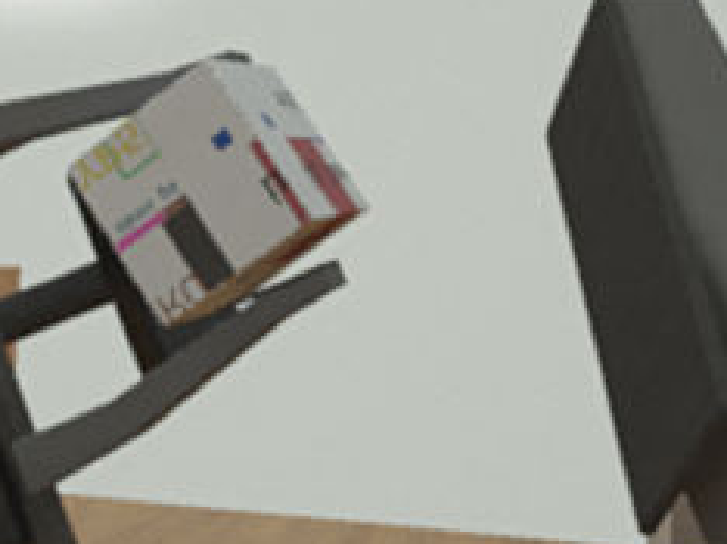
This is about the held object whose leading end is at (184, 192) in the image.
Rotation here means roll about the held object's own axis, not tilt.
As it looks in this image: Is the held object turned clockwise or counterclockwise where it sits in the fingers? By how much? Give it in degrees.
Counterclockwise, 11°
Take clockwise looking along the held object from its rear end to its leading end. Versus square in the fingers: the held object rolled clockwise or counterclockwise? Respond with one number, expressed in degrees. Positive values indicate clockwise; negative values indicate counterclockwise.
11
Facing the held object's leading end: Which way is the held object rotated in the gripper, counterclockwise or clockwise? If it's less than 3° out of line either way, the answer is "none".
Counterclockwise
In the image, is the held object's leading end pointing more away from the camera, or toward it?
Toward
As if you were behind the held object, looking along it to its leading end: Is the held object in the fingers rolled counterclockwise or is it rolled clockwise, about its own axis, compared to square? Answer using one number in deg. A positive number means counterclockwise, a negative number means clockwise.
-11
